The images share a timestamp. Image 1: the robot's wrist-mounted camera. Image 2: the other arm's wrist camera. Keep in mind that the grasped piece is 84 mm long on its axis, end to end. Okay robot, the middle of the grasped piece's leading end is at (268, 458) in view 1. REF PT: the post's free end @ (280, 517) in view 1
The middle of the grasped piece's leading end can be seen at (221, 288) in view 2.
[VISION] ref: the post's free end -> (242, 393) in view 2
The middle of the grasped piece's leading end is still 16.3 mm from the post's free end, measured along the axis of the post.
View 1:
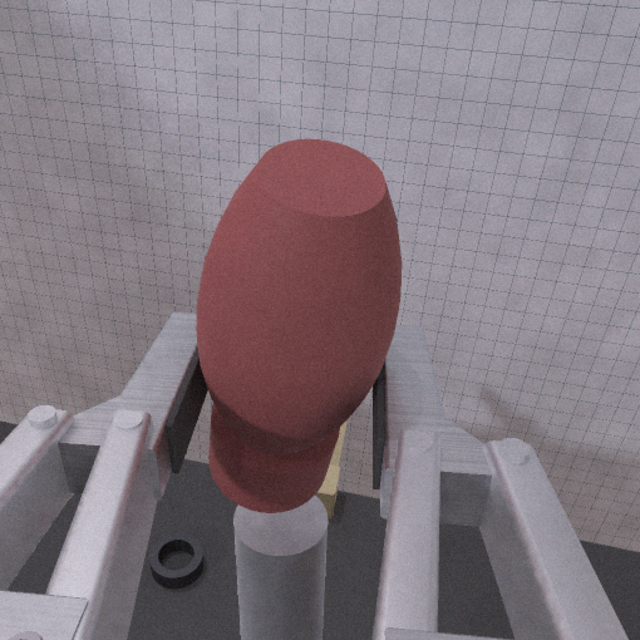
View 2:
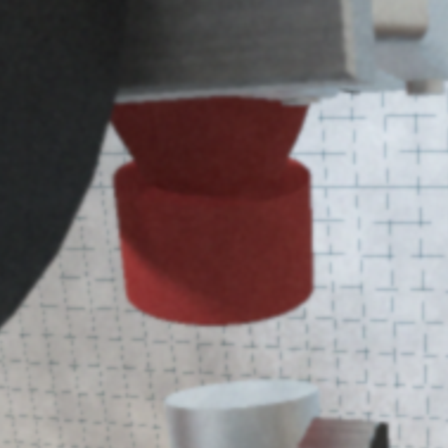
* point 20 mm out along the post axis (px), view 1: (280, 459)
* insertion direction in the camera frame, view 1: [0.00, 0.84, 0.54]
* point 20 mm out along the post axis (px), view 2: (229, 266)
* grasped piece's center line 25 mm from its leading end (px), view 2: (210, 131)
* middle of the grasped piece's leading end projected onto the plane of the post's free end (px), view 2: (231, 388)
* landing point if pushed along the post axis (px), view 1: (269, 505)
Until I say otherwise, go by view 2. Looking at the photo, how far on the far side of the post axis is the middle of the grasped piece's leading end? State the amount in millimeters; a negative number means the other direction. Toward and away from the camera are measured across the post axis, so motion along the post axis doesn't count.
5.1
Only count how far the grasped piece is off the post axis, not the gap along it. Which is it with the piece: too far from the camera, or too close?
Too far from the camera, 5.1 mm.
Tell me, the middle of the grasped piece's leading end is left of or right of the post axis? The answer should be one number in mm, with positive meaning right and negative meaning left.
-1.6
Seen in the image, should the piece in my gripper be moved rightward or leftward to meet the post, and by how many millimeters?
Rightward, 1.6 mm
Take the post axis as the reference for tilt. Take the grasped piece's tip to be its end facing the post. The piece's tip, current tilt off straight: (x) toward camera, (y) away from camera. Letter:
y
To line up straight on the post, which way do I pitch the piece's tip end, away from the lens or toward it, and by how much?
Toward the lens, 18°
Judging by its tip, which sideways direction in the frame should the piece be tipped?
Right
